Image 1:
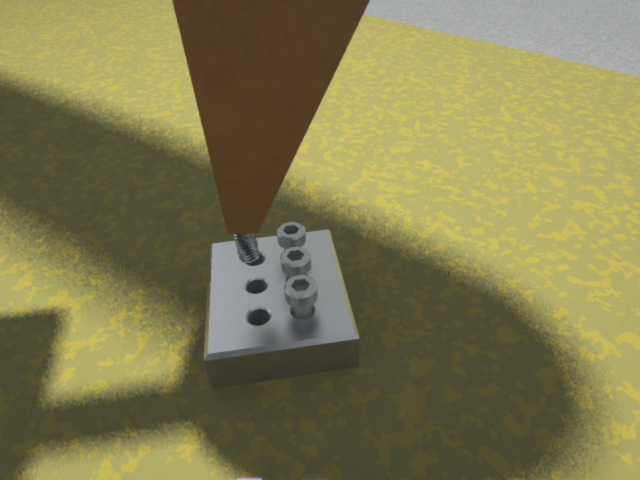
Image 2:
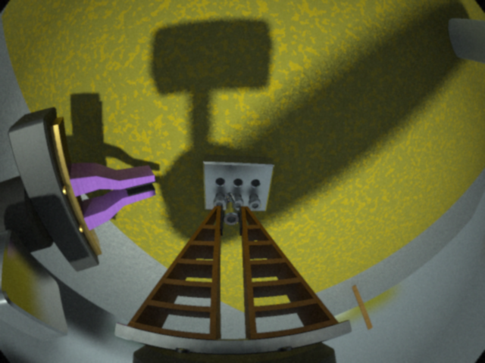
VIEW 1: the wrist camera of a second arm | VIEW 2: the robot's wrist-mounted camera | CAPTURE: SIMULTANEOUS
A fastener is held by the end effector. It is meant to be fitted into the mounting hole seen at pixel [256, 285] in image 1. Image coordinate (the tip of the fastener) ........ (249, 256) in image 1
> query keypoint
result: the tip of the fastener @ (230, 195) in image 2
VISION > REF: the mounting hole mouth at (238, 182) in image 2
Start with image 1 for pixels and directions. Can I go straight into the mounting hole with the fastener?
No. Move the fastener 0.07 cm right and 0.56 cm to the far side. Then guide it straight in.
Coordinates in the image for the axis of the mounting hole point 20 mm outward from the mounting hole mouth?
(248, 234)
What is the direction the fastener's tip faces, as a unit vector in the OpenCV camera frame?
[0.06, 0.79, 0.60]
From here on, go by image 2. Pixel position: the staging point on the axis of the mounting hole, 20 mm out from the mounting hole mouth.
(238, 199)
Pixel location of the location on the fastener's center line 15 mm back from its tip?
(230, 210)
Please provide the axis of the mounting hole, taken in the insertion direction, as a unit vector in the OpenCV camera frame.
[-0.05, -0.52, 0.85]
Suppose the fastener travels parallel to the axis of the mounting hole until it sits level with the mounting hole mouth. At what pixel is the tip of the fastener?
(230, 182)
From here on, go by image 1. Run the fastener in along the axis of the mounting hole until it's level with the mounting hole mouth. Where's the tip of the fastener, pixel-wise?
(256, 298)
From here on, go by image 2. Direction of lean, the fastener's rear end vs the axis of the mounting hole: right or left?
right
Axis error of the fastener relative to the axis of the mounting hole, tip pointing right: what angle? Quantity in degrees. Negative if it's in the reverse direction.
-2
